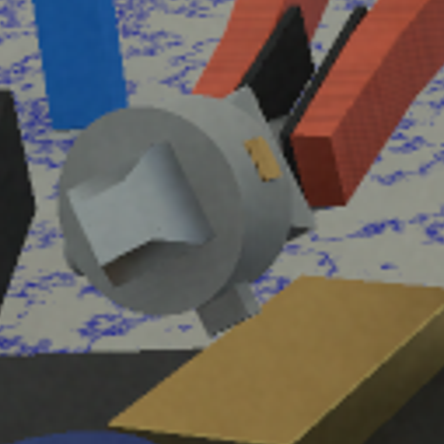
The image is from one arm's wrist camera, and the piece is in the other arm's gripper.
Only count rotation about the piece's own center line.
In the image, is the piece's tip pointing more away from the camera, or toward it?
toward
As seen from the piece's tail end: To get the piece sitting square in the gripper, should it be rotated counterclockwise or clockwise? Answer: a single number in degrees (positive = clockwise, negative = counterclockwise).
-27
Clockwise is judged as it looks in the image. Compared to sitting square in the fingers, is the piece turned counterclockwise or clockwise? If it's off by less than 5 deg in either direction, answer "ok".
counterclockwise
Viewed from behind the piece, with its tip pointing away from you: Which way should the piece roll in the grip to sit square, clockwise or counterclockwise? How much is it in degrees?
27 deg counterclockwise
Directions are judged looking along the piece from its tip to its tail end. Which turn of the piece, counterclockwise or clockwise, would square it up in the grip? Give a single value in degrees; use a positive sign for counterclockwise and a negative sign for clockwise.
-27
